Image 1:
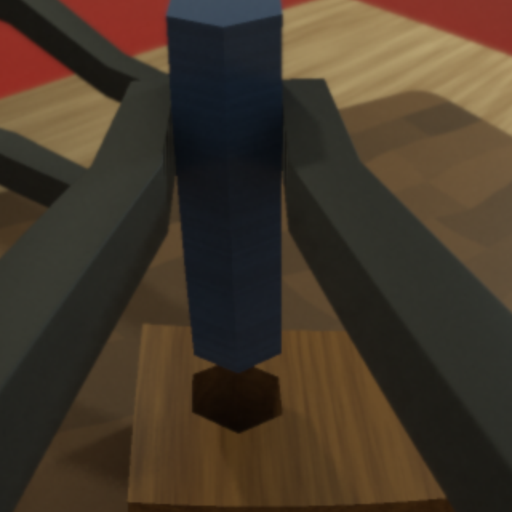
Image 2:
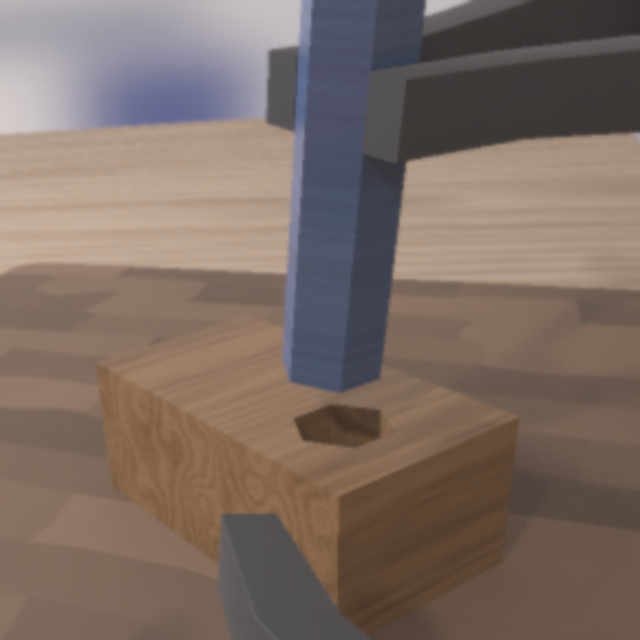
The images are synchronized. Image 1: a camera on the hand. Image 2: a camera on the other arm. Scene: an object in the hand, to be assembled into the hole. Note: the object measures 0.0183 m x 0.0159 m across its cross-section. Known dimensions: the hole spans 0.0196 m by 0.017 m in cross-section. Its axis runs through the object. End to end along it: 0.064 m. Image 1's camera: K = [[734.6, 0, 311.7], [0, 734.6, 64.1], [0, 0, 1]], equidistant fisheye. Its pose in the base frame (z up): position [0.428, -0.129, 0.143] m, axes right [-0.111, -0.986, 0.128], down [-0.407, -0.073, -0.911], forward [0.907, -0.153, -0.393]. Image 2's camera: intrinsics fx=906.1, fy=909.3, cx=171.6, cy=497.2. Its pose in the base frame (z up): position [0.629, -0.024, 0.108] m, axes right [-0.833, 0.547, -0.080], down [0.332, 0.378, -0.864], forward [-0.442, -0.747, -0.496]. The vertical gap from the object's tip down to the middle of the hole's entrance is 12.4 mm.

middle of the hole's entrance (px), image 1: (236, 394)
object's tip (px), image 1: (237, 337)
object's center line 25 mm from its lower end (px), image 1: (232, 230)
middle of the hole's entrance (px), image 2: (342, 424)
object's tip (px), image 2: (330, 368)
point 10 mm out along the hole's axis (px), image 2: (343, 375)
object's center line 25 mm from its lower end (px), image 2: (342, 230)
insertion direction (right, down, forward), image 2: [0.08, 0.86, 0.50]
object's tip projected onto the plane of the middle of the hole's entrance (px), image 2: (329, 431)
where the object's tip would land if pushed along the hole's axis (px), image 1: (233, 380)
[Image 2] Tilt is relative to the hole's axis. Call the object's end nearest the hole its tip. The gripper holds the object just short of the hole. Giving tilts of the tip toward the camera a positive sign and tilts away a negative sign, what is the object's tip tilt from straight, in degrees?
-4°
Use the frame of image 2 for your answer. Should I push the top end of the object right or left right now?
Left
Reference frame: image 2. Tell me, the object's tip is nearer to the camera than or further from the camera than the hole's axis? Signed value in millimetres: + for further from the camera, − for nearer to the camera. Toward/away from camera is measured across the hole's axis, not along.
-2.8
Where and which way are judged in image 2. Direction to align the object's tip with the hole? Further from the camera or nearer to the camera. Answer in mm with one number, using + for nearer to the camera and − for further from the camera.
-2.8
